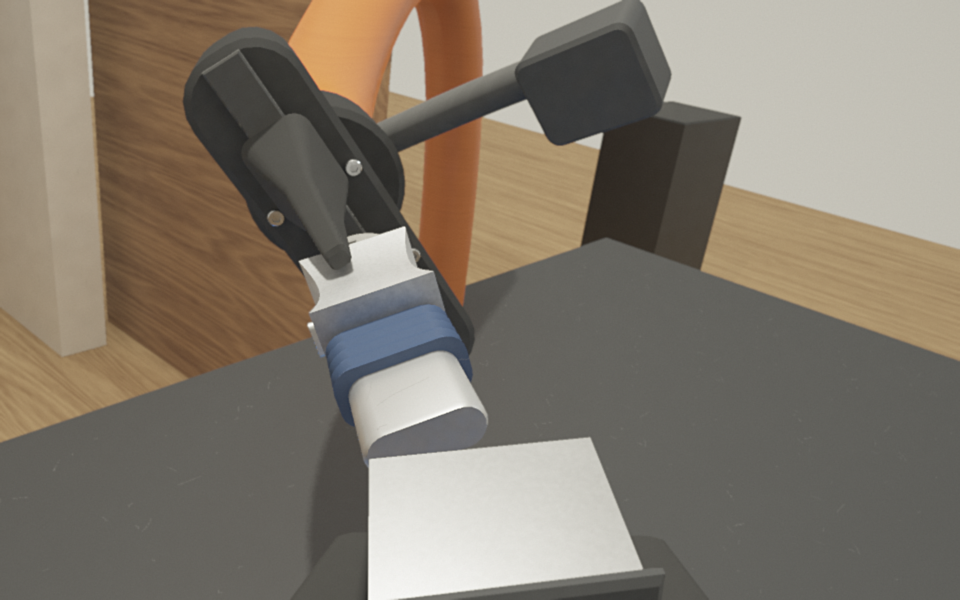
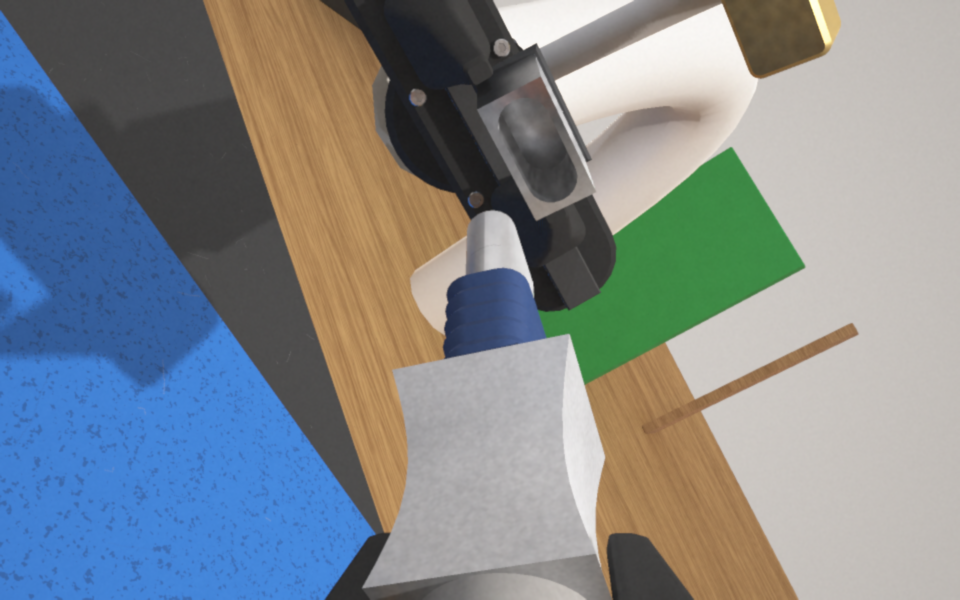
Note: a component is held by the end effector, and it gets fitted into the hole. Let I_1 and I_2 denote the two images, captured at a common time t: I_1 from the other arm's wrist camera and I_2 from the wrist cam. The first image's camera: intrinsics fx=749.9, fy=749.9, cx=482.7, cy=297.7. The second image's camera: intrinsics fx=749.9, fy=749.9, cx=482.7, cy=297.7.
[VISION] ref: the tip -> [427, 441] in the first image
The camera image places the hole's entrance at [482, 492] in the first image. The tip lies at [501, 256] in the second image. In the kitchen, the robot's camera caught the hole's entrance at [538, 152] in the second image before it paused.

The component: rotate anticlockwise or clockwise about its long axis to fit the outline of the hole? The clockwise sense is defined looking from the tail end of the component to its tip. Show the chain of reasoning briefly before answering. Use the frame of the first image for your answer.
Across its tip, its midline runs from [368, 463] to [485, 419]
Matched to the hole, that would run from [366, 453] to [487, 429]
So it's rolled about 12° clockwise
Answer: Anticlockwise
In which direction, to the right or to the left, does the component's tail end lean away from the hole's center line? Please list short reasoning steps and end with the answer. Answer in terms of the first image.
Tip at [427, 441]
50 mm back along its center line: [381, 323]
If it were straight, that would be at [413, 302]
The difference has a component of 35.0 px to the left
At about 4.37 px/mm, that's 35.0 / 4.37 = 8.0 mm
Its tail end leans asin(8.0 / 50) = 9° that way, so its tip points to the right
Answer: Left
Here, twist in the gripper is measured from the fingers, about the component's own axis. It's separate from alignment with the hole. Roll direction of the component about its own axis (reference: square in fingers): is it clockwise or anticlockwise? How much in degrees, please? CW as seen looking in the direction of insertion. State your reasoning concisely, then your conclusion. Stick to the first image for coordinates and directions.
Across its tip, its midline runs from [368, 463] to [485, 419]
Square in the fingers, that would run from [376, 475] to [479, 406]
So it's rolled about 16° anticlockwise
Answer: Anticlockwise, 16°
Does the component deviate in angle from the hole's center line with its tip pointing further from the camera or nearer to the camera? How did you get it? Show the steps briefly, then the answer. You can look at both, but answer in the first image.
Tip at [427, 441]
50 mm back along its center line: [381, 323]
If it were straight, that would be at [413, 302]
The difference has a component of 14.9 px further from the camera
At about 3.8 px/mm, that's 14.9 / 3.8 = 3.9 mm
Its tail end leans asin(3.9 / 50) = 4° that way, so its tip points nearer to the camera
Answer: Nearer
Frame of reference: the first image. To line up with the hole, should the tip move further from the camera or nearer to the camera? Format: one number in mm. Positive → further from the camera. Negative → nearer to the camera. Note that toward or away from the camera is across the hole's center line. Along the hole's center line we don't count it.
-12.3
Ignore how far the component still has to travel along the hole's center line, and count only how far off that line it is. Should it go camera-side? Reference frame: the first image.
Yes.
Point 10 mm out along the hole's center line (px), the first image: [473, 443]
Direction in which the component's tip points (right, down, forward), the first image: [0.28, 0.37, -0.89]
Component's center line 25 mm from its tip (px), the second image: [503, 348]
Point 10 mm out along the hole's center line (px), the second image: [541, 168]
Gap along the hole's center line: 27.3 mm
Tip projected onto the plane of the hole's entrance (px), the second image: [498, 201]
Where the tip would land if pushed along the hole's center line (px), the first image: [440, 565]
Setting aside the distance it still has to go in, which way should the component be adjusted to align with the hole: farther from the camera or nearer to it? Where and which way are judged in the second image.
Nearer
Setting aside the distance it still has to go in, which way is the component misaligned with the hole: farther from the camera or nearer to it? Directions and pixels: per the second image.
Farther
